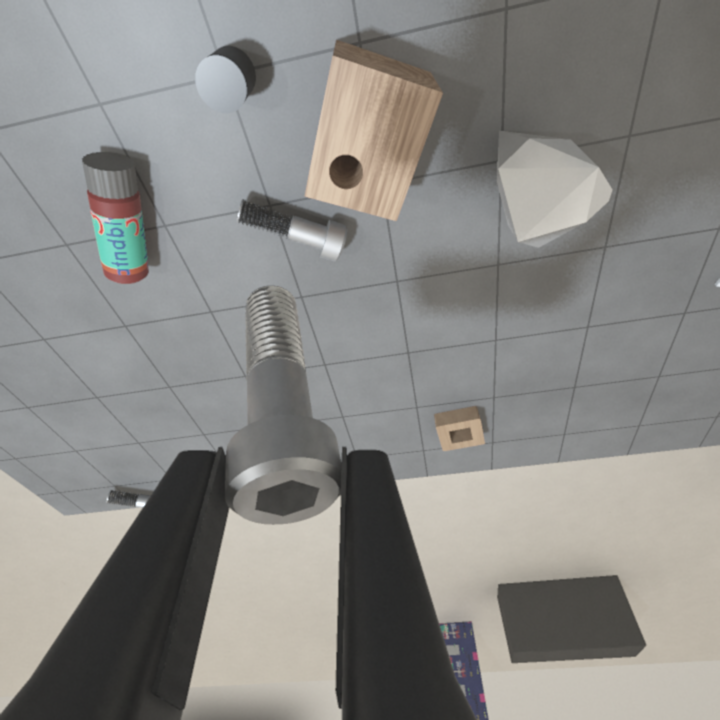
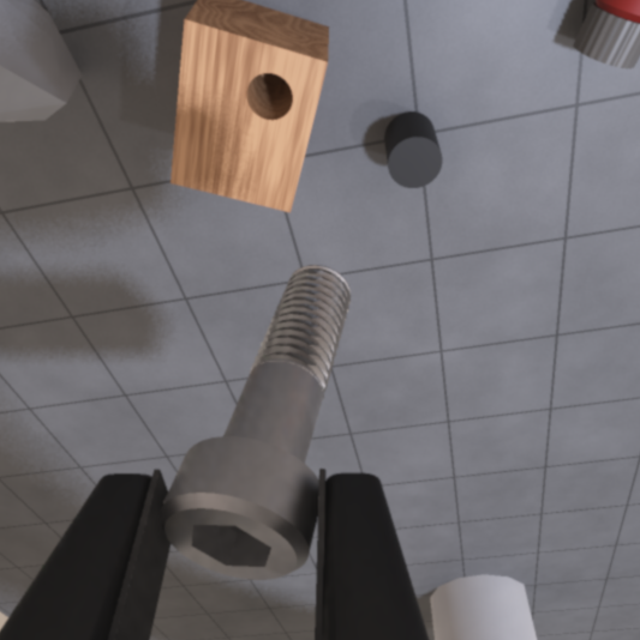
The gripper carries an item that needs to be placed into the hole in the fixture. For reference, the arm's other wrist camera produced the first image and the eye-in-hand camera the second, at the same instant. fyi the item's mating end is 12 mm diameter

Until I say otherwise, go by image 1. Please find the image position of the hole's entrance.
[346, 172]
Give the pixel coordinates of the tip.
[271, 305]
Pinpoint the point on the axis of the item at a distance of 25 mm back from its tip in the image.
[277, 380]
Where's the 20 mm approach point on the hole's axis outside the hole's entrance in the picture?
[345, 193]
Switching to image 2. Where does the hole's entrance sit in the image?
[269, 97]
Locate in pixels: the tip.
[319, 290]
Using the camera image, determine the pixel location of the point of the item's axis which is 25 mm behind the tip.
[285, 389]
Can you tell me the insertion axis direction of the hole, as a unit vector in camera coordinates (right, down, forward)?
[-0.01, -0.69, 0.72]
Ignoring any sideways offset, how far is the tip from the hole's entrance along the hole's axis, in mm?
88.5 mm
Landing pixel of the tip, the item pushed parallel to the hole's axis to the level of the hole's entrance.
[326, 103]
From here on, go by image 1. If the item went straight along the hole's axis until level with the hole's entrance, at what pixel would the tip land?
[303, 167]
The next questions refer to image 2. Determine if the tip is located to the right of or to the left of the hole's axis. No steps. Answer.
right
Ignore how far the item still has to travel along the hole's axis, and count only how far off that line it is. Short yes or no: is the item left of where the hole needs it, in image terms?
No
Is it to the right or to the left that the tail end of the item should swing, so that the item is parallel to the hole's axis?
right
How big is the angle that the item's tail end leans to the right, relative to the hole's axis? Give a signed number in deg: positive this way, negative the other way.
-11
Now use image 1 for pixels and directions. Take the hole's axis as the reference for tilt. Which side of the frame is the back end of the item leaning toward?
Right
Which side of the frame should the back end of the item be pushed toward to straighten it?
Left
